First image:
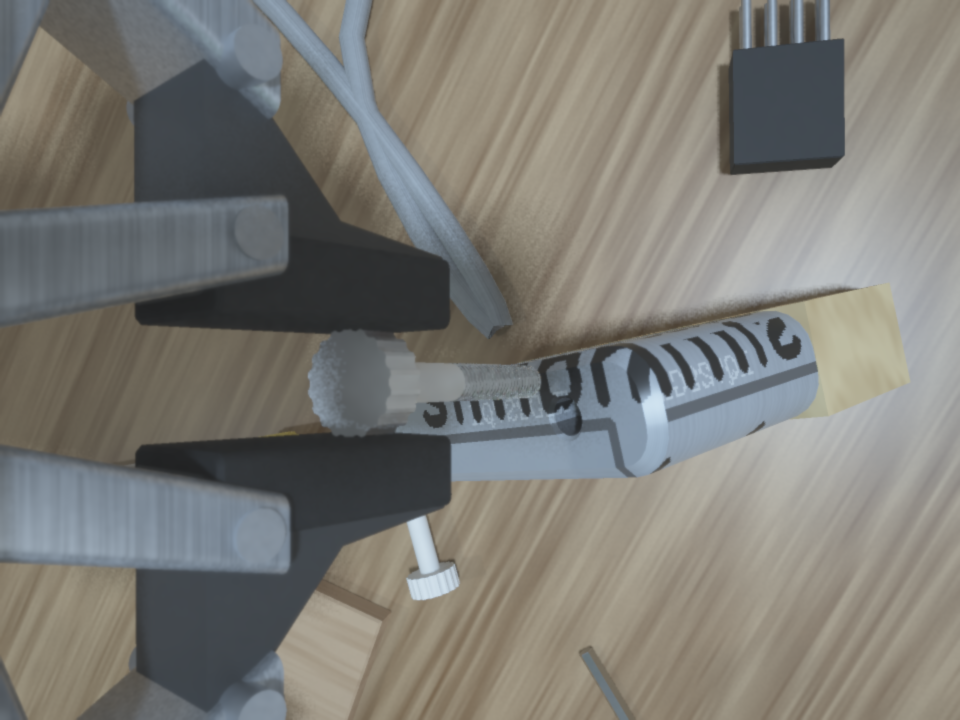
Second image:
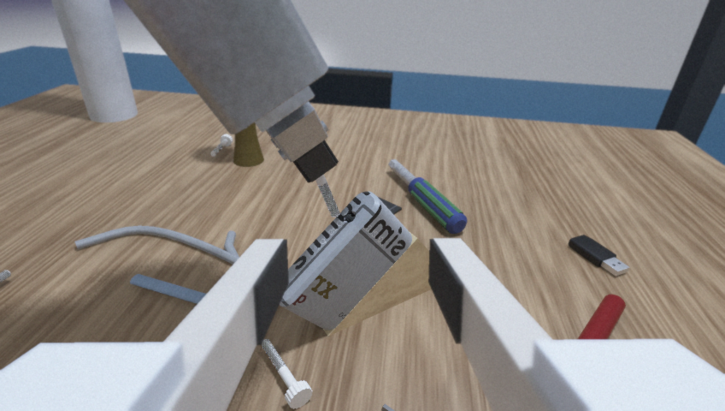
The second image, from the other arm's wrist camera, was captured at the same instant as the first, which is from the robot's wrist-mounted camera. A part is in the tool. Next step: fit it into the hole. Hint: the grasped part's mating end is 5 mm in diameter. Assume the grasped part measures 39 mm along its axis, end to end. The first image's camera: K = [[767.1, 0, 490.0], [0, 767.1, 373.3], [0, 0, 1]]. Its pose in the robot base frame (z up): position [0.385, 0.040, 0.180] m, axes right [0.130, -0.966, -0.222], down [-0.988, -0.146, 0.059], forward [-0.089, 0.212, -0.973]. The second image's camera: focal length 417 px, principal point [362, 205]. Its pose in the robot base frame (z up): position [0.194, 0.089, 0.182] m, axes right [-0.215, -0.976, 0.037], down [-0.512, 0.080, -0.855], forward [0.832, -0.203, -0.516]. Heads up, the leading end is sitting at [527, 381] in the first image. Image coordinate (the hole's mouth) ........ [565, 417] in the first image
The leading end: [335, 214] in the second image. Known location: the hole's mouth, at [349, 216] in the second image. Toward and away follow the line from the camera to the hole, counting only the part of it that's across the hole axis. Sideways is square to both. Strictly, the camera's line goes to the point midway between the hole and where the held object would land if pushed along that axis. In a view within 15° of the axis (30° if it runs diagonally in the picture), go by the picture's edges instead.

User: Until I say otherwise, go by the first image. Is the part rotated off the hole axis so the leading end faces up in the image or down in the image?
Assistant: down

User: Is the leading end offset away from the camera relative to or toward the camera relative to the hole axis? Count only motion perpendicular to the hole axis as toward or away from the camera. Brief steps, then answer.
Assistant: The first image: leading end at [527, 381], hole at [565, 417]
The second image: leading end at [335, 214], hole at [349, 216]
Let g be the gap along the axis, d the offset away from the first image's camera, and s the offset downward in the first image
s ≈ -6.7 mm
In the first image it looks 3.8 mm out along the axis: 0.74 g + 0.67 d + 0.03 s = 3.8
In the second image it looks 4.0 mm across the axis (down is positive): 1.0 d - 0.09 s = 4.0
Solving: g = 2.3 mm, d = 3.4 mm
Answer: away

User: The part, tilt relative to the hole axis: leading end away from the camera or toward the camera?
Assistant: away

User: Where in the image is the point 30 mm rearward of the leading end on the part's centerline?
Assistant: [401, 382]

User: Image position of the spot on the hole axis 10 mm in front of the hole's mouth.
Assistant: [514, 432]

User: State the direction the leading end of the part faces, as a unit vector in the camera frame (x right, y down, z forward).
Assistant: [0.53, 0.00, 0.85]

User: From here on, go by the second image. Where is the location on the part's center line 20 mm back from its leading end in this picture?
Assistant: [322, 183]

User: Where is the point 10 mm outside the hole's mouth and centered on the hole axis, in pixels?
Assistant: [339, 207]

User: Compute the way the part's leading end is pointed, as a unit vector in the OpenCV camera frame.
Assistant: [0.30, 0.78, 0.55]

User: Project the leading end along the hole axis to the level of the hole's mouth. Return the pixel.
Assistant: [338, 216]

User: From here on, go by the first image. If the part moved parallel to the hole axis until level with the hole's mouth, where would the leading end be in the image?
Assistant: [538, 378]

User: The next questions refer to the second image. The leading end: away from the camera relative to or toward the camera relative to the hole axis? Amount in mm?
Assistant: away, 6.4 mm

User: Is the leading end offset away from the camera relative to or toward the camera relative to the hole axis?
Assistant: away
